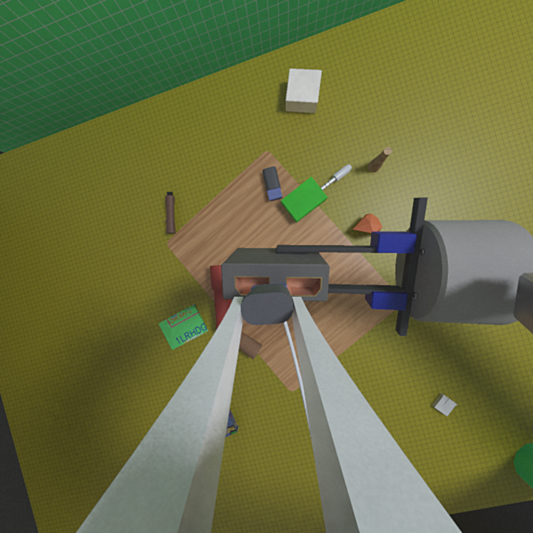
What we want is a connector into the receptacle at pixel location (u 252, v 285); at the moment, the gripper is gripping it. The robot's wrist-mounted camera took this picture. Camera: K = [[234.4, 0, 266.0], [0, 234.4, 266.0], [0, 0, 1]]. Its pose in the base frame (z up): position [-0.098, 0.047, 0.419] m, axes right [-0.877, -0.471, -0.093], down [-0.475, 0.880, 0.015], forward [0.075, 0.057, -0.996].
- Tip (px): [270, 292]
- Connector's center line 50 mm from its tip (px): [267, 306]
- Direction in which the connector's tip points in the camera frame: [0.05, -0.03, 1.00]
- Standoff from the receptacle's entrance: 0.0019 m
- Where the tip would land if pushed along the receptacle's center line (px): [270, 291]

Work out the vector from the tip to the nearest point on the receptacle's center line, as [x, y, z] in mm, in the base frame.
[13.0, 2.3, 1.5]

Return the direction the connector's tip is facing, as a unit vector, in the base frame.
[0.05, 0.01, -1.00]

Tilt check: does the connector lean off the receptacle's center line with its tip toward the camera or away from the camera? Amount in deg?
Away, 13°

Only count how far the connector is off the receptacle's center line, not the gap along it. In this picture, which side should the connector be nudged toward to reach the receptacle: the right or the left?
It should be nudged toward the left.

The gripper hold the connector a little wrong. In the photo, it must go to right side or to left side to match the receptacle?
Left side

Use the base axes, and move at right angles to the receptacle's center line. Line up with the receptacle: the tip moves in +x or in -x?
+x

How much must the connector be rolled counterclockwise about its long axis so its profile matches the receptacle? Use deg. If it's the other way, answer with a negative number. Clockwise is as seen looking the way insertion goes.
-5

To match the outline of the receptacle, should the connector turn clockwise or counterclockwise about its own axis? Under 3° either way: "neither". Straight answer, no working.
Clockwise

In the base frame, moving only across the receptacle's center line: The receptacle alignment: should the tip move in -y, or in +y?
+y

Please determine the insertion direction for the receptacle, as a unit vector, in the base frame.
[0.14, -0.20, -0.97]

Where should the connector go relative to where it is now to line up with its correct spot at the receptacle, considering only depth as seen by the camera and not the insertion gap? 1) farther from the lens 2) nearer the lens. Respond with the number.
2
